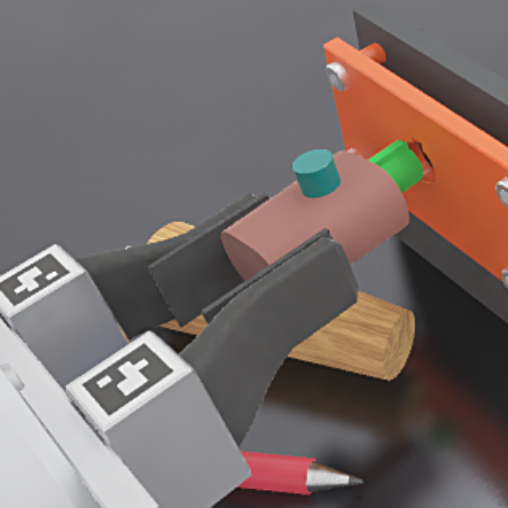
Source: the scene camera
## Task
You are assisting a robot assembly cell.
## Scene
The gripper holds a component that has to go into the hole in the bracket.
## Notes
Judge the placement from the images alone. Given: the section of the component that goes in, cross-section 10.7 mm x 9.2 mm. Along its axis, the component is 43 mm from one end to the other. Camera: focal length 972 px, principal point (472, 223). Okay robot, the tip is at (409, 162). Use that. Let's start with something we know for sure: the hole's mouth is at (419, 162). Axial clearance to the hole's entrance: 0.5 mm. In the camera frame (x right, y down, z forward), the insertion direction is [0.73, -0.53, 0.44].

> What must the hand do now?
Turn the component 12.0 deg clockwise, as seen from its back end. Shift the component 1 mm down in the image and 3 mm closer to the camera. Then slide it straight in.
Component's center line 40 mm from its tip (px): (267, 261)
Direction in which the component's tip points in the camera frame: [0.71, -0.54, 0.46]
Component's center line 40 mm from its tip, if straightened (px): (263, 259)
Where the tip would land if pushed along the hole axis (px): (411, 161)
